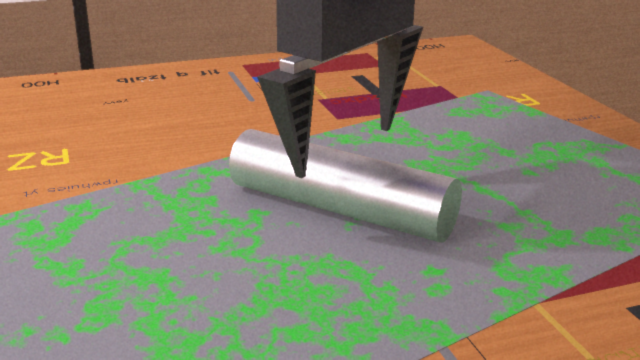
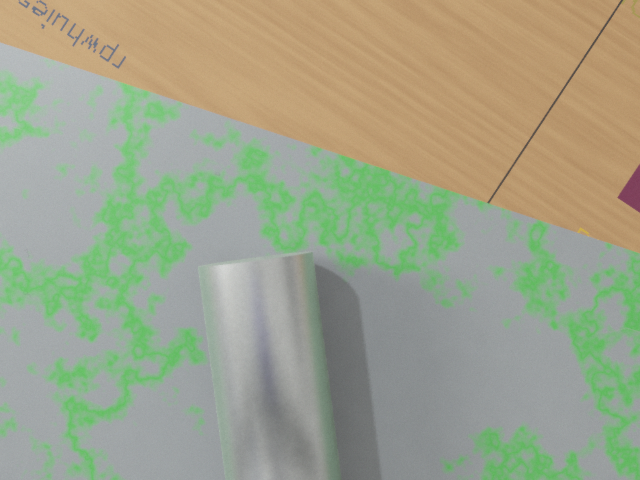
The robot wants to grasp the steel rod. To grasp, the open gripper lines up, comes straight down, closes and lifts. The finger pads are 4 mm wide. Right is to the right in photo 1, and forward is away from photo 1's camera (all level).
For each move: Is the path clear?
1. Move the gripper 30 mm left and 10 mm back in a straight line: Yes
